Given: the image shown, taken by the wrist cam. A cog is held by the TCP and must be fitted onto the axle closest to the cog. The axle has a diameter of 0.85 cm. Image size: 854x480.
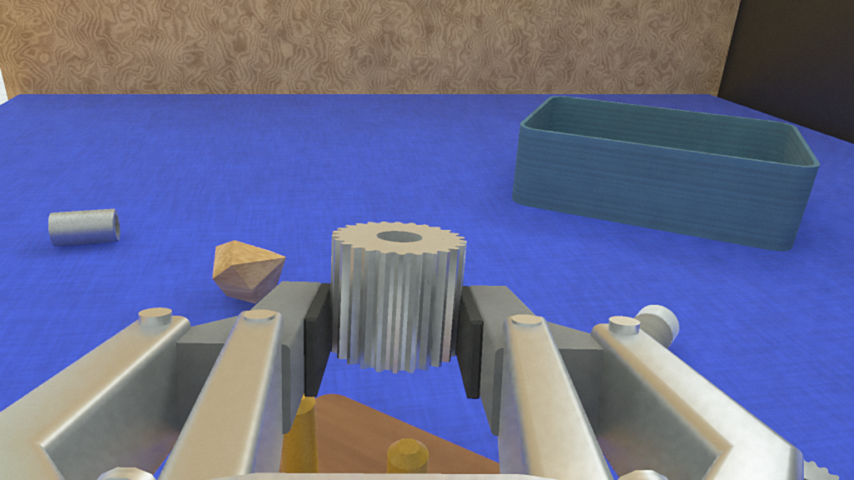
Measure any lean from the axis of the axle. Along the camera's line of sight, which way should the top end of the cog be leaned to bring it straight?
Toward the camera
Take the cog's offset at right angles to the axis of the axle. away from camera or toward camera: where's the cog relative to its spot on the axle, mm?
away from camera, 7.9 mm
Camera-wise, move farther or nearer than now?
Nearer
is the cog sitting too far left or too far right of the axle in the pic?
too far left
